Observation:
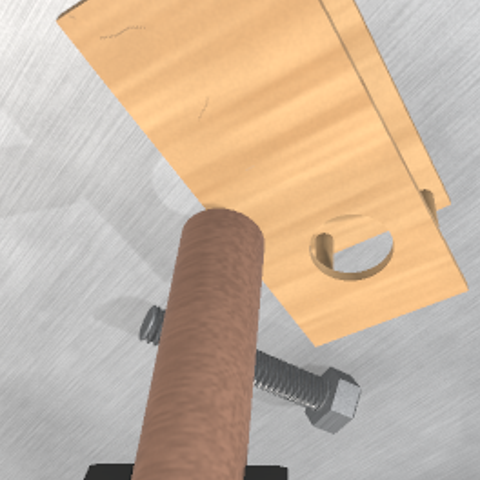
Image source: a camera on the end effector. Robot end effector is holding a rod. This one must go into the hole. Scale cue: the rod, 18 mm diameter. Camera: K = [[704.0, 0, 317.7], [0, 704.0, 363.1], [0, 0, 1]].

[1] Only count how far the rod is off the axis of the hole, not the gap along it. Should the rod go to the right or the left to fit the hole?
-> It should go to the right.

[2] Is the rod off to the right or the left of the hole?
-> It's off to the left.

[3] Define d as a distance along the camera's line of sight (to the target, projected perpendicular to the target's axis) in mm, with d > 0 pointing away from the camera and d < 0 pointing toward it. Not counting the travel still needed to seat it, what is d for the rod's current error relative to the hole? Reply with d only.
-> -1.6

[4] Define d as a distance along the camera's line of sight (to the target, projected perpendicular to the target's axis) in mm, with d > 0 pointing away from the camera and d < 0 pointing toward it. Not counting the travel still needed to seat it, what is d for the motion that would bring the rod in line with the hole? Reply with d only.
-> 1.6
